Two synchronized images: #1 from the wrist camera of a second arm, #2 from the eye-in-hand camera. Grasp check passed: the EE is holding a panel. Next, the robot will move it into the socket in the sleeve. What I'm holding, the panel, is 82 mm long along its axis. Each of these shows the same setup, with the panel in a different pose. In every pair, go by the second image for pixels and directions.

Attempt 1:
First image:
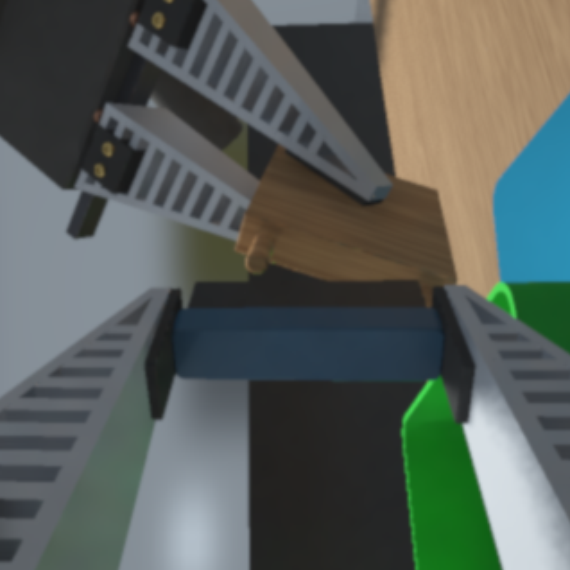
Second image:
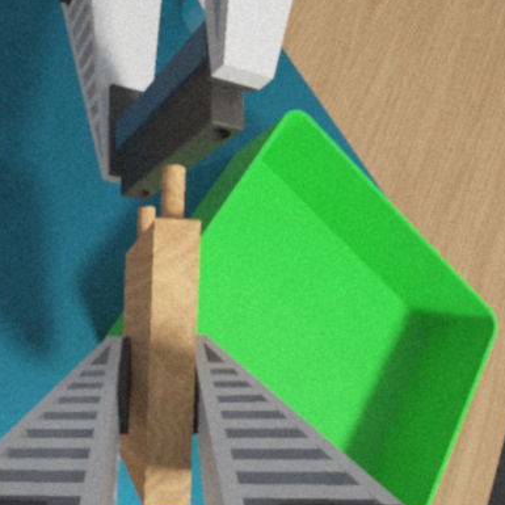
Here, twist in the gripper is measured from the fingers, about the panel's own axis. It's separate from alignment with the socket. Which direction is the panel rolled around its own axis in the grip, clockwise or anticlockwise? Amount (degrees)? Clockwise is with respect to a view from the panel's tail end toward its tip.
10 deg clockwise
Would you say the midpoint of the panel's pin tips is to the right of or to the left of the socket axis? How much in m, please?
0.0040 m left
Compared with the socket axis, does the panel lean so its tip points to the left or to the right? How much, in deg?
2 deg right
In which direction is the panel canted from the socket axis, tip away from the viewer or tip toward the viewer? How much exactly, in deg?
5 deg toward
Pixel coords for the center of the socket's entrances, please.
[172, 168]

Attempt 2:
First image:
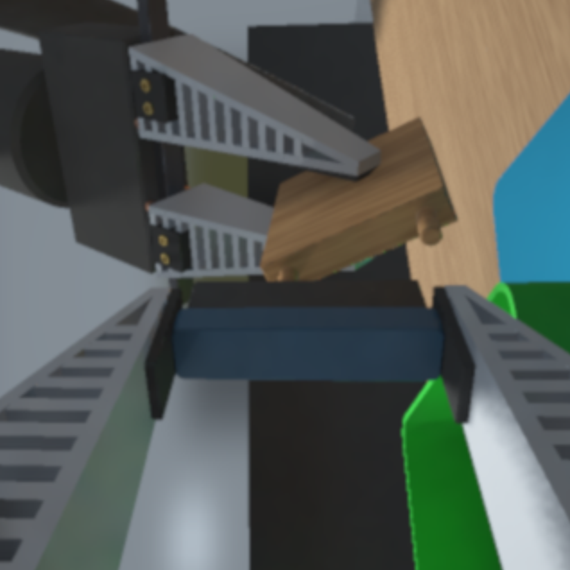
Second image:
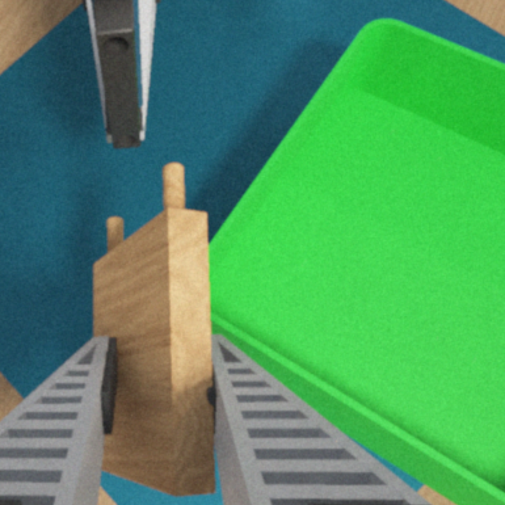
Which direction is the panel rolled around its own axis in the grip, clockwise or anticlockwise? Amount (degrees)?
27 deg clockwise
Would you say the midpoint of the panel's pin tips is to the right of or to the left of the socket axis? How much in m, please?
0.0042 m right
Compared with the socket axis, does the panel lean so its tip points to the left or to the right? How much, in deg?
2 deg right
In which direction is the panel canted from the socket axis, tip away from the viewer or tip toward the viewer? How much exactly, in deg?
4 deg toward
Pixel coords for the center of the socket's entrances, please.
[121, 100]

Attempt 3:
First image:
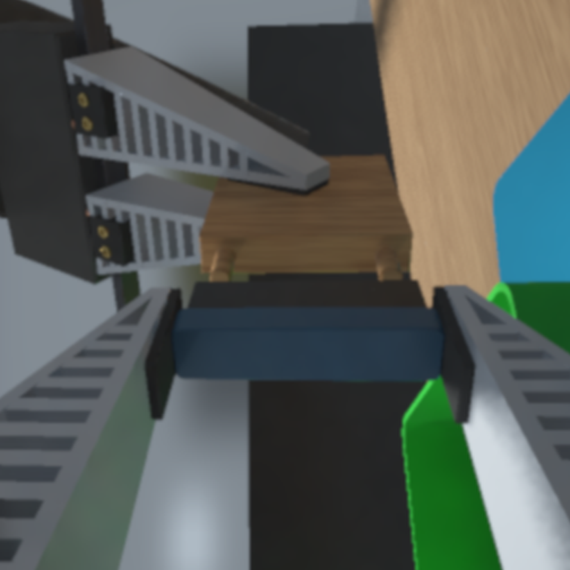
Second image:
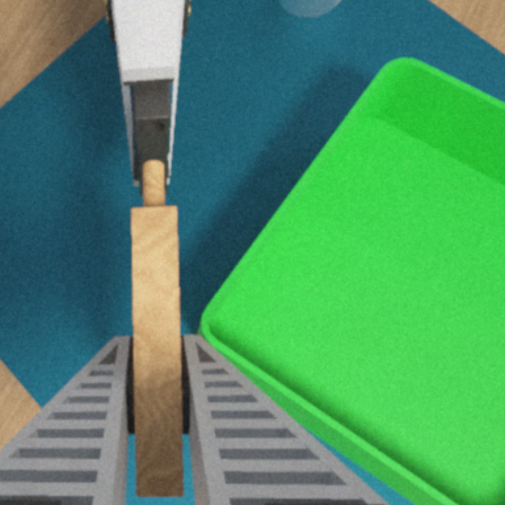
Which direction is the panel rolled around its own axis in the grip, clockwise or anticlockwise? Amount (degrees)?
0 deg
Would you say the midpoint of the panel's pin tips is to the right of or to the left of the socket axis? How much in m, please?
0.0000 m
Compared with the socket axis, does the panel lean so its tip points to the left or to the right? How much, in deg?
0 deg
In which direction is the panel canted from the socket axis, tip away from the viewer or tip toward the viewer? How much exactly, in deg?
0 deg
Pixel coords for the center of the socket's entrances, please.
[152, 163]

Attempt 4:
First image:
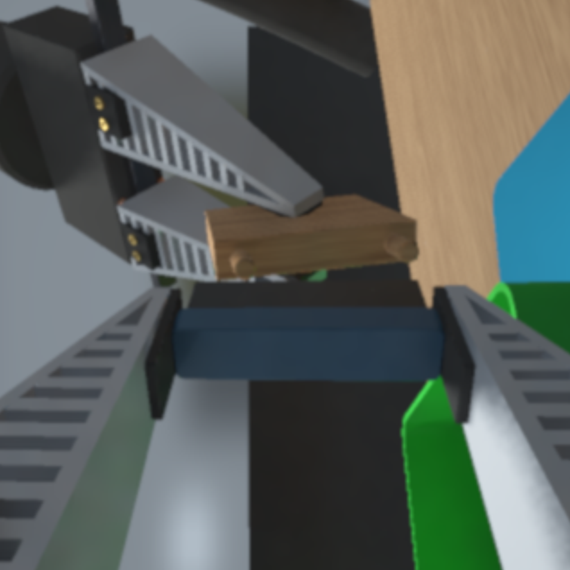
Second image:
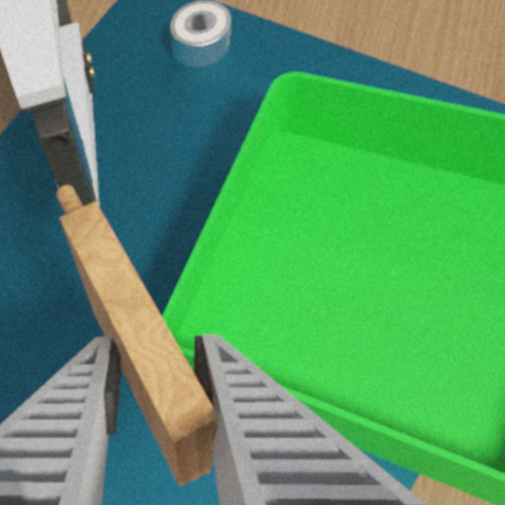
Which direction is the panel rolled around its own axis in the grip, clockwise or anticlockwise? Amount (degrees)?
4 deg anticlockwise
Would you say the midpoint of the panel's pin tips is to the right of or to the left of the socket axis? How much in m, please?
0.0014 m left
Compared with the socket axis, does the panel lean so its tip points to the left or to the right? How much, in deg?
12 deg left
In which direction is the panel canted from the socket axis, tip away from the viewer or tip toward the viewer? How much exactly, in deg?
11 deg away
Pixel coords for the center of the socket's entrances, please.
[71, 183]

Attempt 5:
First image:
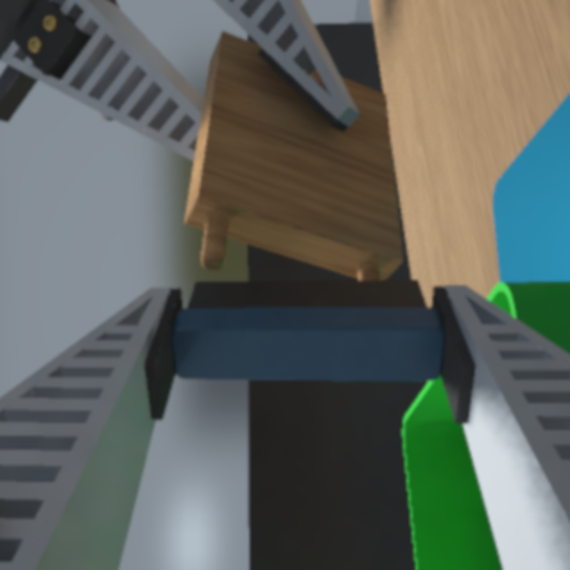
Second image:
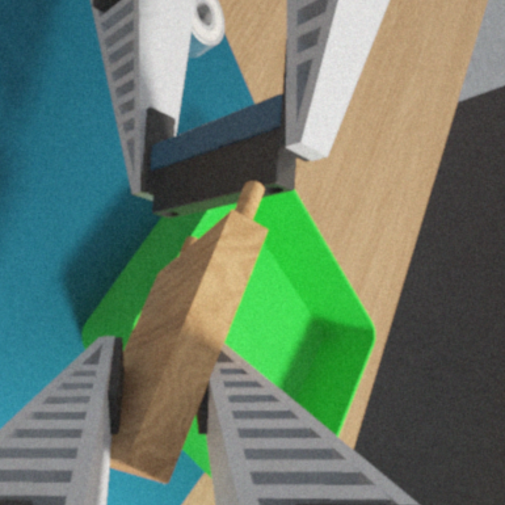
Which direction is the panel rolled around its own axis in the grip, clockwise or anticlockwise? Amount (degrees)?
22 deg clockwise
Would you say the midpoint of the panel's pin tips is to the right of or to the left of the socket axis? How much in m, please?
0.0019 m right
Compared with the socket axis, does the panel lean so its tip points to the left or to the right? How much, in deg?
17 deg right
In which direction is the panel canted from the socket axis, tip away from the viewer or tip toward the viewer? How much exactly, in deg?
19 deg away
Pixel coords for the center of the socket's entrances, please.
[215, 203]

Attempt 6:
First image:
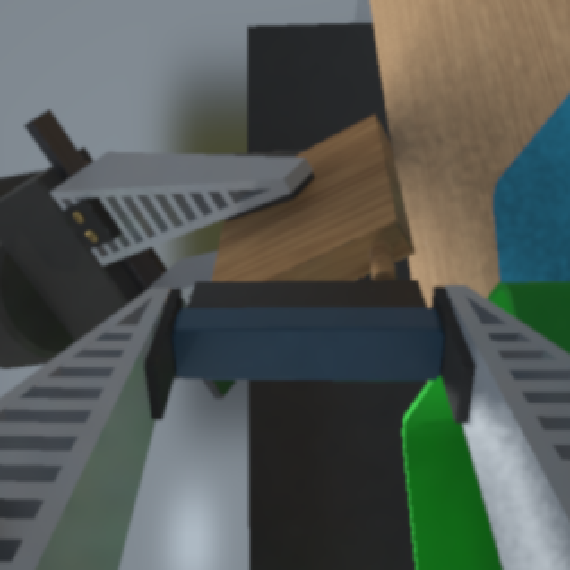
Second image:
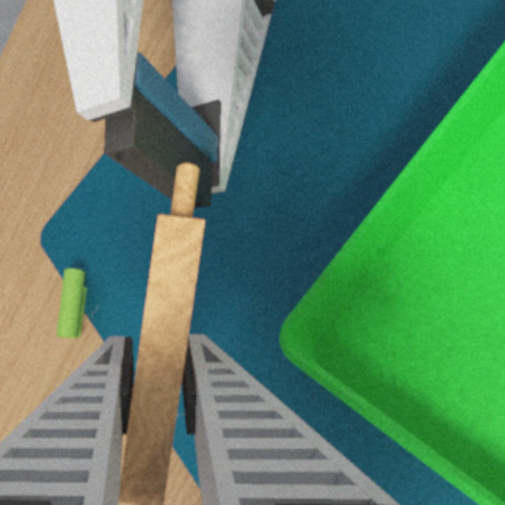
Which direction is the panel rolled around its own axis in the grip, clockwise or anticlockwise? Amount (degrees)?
1 deg anticlockwise
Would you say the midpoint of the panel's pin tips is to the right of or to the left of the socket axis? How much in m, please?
0.0060 m right
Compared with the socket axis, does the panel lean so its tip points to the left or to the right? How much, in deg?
6 deg right
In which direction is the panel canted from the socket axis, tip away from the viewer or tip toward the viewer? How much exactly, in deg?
4 deg toward
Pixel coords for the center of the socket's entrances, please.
[163, 183]
